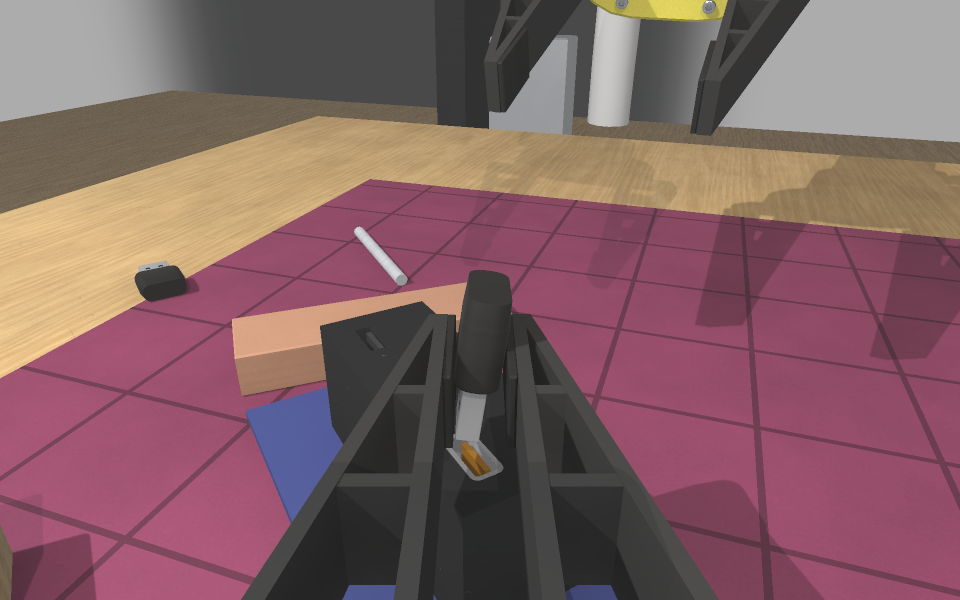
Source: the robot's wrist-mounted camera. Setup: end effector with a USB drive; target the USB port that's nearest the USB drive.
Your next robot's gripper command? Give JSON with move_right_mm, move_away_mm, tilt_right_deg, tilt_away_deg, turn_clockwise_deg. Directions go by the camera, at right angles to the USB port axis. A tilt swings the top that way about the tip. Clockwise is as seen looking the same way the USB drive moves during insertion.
{"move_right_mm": 0.9, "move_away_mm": -0.5, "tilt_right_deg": -8, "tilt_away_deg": -4, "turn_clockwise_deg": -30}
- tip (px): (467, 424)
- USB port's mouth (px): (471, 454)
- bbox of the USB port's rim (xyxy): [445, 433, 499, 477]
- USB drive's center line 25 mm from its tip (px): (486, 307)
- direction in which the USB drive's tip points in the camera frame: [-0.15, 0.92, 0.37]
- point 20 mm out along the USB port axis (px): (471, 369)
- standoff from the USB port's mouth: 7 mm
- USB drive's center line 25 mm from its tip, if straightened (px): (466, 310)
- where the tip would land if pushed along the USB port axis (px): (467, 452)
